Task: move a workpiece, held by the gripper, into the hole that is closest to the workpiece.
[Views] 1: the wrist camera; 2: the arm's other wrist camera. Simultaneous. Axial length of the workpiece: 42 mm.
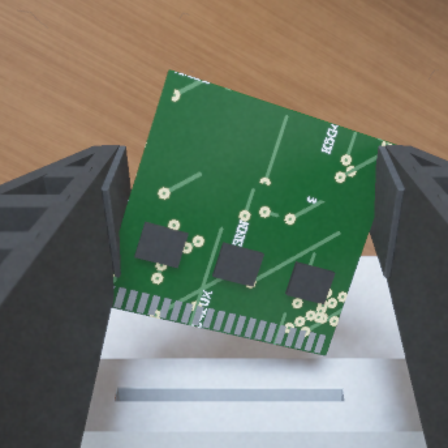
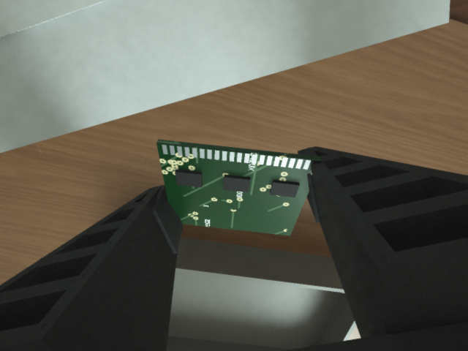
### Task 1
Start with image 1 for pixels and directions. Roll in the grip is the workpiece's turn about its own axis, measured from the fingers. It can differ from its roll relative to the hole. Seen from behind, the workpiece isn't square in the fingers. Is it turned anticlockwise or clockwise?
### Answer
anticlockwise

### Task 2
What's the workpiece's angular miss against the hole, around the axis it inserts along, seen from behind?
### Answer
7.8 degrees counterclockwise

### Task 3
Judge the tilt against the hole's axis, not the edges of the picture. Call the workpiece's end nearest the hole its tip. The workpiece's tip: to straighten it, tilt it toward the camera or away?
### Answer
Away, by 22.5°.

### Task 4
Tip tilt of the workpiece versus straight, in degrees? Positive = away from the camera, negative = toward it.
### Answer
-22.5°

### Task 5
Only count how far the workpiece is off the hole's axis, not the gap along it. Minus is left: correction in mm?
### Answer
2.2 mm

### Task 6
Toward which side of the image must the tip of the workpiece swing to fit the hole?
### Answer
Right
